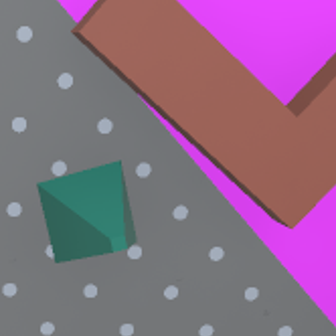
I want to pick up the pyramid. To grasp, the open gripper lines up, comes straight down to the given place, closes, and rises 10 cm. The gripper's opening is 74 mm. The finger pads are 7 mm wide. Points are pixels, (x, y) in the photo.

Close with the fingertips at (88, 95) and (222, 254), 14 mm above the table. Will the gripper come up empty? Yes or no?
Yes
